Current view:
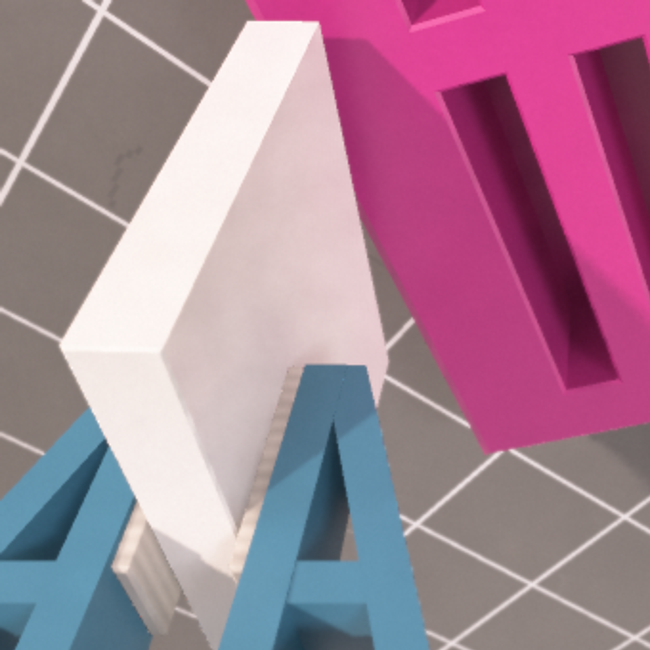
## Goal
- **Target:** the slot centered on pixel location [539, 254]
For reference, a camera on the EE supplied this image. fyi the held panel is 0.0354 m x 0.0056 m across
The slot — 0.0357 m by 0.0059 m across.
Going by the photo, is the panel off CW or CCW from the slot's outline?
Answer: It's off 16° CW.
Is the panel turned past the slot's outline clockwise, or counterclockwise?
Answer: clockwise
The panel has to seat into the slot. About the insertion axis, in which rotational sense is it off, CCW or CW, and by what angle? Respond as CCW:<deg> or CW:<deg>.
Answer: CW:16
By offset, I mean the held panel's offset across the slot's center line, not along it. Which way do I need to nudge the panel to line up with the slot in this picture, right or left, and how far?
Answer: Right, 20 mm
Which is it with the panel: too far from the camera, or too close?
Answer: Too close to the camera, 1 mm.
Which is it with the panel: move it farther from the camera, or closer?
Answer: Move it farther from the camera, 1 mm.
